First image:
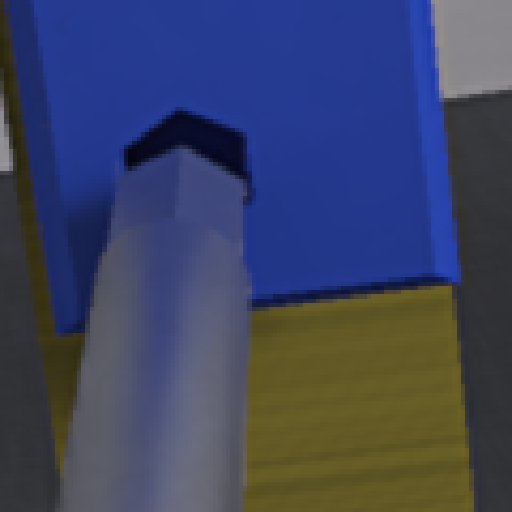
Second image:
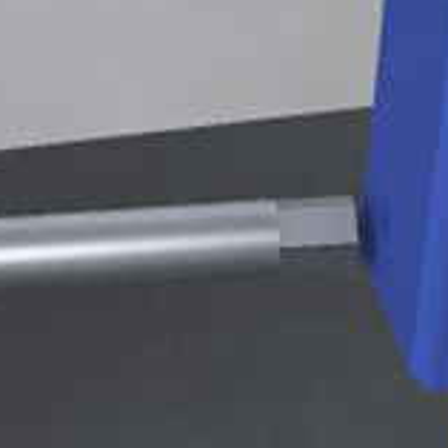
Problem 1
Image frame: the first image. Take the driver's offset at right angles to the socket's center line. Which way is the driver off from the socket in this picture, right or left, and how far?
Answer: Left, 0.8 mm
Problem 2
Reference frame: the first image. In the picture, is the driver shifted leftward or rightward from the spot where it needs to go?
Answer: It's shifted leftward.
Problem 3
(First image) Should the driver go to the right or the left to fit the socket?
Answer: It should go to the right.
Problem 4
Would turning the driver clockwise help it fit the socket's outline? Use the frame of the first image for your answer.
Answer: No.
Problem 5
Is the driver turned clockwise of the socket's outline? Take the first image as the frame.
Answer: Yes.
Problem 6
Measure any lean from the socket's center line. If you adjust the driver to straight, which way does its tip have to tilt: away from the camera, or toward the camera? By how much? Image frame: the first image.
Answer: Away from the camera, 4 degrees
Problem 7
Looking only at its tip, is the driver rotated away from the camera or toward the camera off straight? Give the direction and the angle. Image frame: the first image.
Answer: Toward the camera, 4°
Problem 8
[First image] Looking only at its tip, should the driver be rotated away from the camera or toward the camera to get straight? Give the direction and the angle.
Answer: Away from the camera, 4°
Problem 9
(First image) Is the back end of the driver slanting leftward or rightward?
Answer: It slants leftward.
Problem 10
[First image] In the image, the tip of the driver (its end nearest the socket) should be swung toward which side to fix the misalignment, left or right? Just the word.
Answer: left
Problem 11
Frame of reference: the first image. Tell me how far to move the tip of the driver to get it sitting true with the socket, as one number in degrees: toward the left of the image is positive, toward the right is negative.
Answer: 8°
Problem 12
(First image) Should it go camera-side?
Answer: Yes.
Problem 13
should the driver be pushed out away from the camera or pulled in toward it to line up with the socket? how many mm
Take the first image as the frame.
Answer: pulled in toward the camera, 0.9 mm
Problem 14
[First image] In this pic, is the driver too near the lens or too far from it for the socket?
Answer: Too far
